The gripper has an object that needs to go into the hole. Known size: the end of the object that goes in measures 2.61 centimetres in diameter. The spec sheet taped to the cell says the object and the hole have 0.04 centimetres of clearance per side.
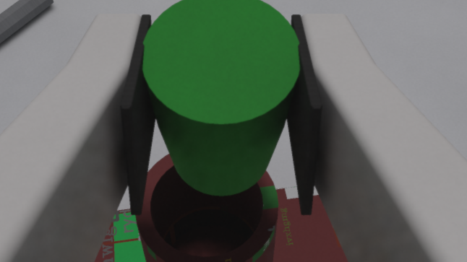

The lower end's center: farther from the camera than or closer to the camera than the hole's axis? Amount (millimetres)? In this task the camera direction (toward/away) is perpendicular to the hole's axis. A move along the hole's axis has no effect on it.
4.1 mm farther
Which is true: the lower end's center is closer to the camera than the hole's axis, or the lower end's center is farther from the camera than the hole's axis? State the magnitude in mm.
4.1 mm farther
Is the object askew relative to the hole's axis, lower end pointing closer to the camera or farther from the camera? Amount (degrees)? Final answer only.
8° farther
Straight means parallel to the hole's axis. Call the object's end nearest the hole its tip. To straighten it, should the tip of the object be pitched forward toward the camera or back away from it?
The tip should be pitched forward toward the camera.
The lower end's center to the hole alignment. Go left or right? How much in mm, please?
3.9 mm left
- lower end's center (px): (221, 148)
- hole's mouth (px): (206, 202)
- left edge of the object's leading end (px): (171, 150)
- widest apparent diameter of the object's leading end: 100 px
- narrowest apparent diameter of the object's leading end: 90 px
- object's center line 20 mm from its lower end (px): (221, 104)
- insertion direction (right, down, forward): [0.02, 0.67, 0.74]
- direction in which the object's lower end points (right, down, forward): [0.00, 0.56, 0.83]
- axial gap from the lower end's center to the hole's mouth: 16.6 mm
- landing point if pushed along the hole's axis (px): (222, 186)
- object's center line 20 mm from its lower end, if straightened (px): (219, 92)
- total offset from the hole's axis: 5.7 mm
